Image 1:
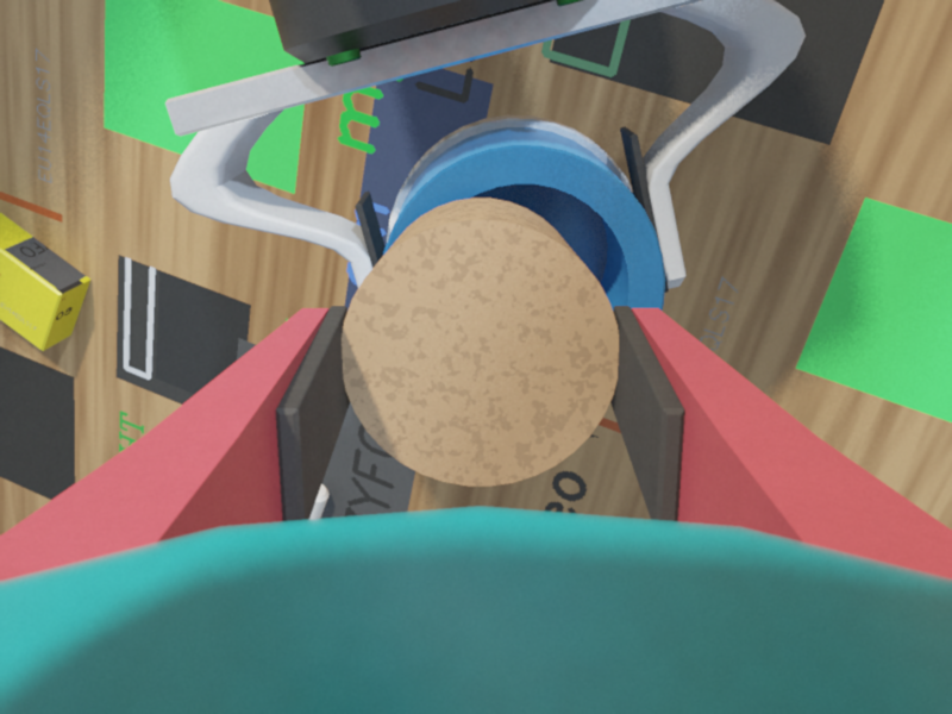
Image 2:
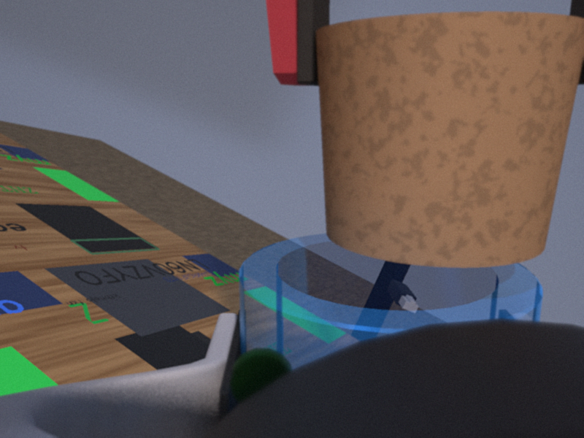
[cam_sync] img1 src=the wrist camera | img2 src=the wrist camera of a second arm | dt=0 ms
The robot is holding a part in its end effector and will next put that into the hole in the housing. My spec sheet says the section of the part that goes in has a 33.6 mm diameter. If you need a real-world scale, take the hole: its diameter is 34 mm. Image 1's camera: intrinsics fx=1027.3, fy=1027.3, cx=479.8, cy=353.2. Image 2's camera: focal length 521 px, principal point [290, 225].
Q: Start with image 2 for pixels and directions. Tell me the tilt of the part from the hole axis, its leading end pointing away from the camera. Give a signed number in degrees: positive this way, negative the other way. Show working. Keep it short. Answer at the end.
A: If it were straight, the part would be seen about 76° from end-on
It's seen about 76° from end-on
Its back end leans 76 - 76 = 0°
So: 0
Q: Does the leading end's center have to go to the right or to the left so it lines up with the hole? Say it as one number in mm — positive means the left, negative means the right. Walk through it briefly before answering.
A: Leading end at [430, 234], hole at [383, 267]
Gap along the axis ≈ 5.8 mm
Pushed straight in, it lands at [427, 270]
Its miss has a component of 44.2 px to the right
Scale that way ≈ 6.54 px/mm
Offset = 44.2 / 6.54 = 6.8 mm
So: 6.8
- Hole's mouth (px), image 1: [522, 290]
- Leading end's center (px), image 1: [480, 300]
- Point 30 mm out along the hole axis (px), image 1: [531, 345]
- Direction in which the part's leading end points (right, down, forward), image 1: [0.00, -0.30, 0.95]
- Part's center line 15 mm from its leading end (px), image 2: [436, 134]
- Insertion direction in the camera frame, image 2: [0.00, 0.97, 0.24]
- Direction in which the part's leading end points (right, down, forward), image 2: [0.00, 0.97, 0.24]
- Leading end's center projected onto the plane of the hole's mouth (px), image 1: [480, 291]
